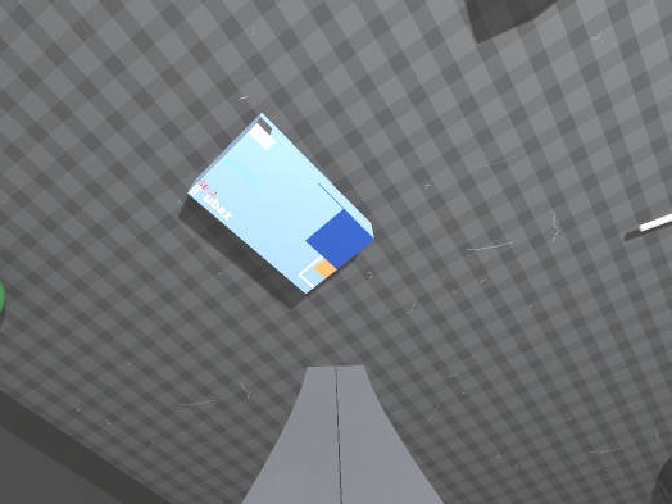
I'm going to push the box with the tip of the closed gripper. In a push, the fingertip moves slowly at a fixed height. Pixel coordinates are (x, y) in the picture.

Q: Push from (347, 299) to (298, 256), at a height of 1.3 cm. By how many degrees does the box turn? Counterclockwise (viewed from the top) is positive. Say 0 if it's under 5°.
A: -12
